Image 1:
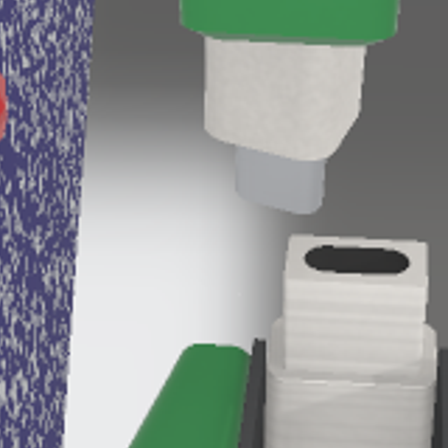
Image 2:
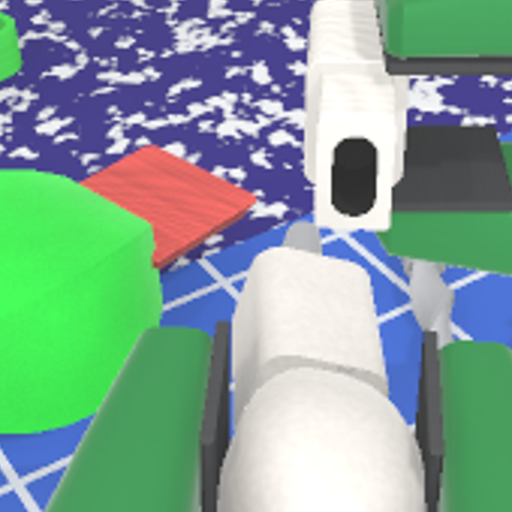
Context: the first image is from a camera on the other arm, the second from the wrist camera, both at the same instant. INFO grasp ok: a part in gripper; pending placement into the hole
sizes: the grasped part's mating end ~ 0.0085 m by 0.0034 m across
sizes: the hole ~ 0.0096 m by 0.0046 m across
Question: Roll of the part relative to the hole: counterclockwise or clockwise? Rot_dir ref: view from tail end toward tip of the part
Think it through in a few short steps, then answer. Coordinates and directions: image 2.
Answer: Across its tip, its midline runs from [280, 250] to [310, 257]
Matched to the hole, that would run from [279, 253] to [311, 253]
So it's rolled about 16° clockwise
So: Clockwise

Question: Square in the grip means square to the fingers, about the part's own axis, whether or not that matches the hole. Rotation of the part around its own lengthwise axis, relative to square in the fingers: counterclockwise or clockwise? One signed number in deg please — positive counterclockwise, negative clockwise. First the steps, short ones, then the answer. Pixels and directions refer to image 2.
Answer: Across its tip, its midline runs from [280, 250] to [310, 257]
Square in the fingers, that would run from [279, 253] to [311, 253]
So it's rolled about 16° clockwise
So: -16

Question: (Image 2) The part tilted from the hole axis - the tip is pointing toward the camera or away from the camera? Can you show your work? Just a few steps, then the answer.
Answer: If it were straight, the part would be seen about 37° from end-on
It's seen about 34° from end-on
Its tail end leans 37 - 34 = 3° toward the camera, so its tip points away from the camera
So: Away

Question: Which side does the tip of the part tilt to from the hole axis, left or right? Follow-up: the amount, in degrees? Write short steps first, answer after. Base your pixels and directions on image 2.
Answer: Tip at [295, 253]
30 mm back along its center line: [315, 455]
If it were straight, that would be at [279, 466]
The difference has a component of 34.9 px right
At about 11.92 px/mm, that's 34.9 / 11.92 = 2.9 mm
Its tail end leans asin(2.9 / 30) = 6° that way, so its tip points left
So: Left, 6°

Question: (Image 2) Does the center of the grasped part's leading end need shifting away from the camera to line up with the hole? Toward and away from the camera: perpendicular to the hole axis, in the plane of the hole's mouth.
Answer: No

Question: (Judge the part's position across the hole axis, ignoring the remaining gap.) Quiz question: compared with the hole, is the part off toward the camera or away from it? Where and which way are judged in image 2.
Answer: Away from it
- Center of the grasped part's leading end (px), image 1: [278, 197]
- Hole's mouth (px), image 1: [357, 260]
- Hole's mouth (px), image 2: [354, 177]
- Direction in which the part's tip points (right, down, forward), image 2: [-0.04, -0.50, 0.86]
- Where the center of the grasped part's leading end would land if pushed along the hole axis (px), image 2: [296, 237]
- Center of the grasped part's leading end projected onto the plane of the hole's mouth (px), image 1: [277, 224]

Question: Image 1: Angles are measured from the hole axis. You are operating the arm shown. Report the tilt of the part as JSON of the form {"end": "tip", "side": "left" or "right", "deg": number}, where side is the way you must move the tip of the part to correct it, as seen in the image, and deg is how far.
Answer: {"end": "tip", "side": "right", "deg": 2}

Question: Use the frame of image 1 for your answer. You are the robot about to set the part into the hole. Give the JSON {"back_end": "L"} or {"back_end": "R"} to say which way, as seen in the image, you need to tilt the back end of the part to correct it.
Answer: {"back_end": "L"}
